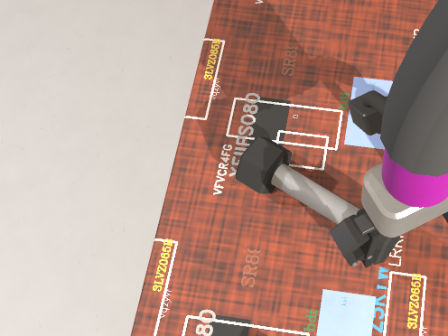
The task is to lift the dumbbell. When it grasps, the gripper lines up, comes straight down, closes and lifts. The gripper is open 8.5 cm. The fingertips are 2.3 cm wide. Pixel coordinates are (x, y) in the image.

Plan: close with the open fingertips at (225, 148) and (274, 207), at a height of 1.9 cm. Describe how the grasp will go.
It swings in the fingers, since they grip too far from its center of mass.
